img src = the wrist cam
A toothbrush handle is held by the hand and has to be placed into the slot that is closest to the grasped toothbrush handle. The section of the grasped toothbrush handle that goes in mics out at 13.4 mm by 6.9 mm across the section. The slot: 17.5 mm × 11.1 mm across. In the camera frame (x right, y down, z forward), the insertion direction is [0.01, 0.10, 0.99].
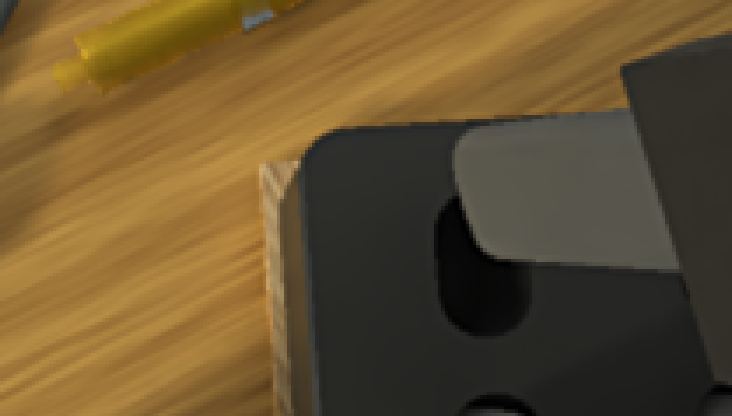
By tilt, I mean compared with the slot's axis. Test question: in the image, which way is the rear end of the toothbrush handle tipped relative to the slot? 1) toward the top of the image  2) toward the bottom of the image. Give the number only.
2
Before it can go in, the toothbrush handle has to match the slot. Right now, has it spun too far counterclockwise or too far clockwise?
counterclockwise
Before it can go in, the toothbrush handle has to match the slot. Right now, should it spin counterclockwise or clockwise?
clockwise
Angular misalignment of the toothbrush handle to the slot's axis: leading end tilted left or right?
left
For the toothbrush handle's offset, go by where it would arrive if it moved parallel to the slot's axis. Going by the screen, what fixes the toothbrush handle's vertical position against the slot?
Bring it lower
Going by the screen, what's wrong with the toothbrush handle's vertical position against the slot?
It's high
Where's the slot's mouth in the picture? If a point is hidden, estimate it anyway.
[483, 263]
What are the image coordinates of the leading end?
[480, 192]
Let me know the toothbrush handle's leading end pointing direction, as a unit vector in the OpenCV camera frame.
[-0.21, 0.01, 0.98]
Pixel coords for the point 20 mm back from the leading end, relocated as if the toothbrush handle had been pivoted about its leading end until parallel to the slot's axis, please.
[519, 169]
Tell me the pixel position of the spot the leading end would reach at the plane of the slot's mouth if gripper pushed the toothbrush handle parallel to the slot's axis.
[439, 217]
